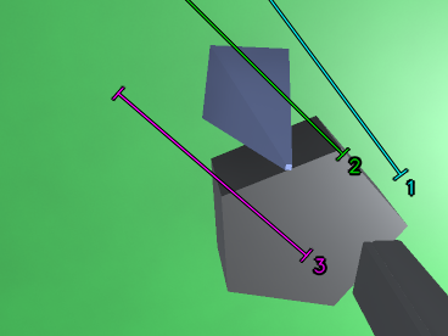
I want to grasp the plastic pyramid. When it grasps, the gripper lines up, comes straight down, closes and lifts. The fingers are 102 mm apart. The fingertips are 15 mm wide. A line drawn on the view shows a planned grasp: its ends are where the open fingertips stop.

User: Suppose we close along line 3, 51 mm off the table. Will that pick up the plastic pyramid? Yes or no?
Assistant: No
